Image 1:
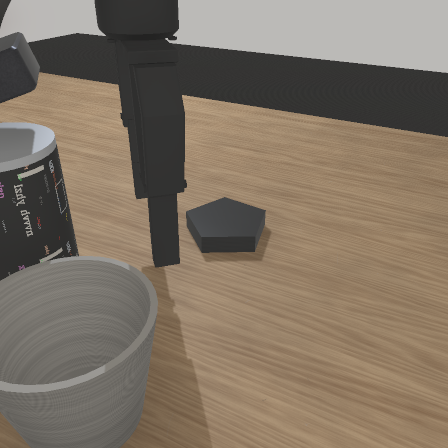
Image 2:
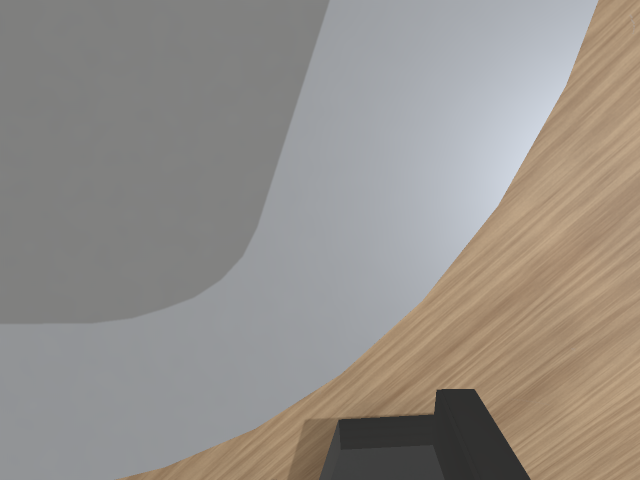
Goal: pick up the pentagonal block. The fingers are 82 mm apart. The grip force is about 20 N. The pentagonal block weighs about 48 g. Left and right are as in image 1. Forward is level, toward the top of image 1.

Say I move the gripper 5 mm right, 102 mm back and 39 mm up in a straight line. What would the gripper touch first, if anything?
The cup
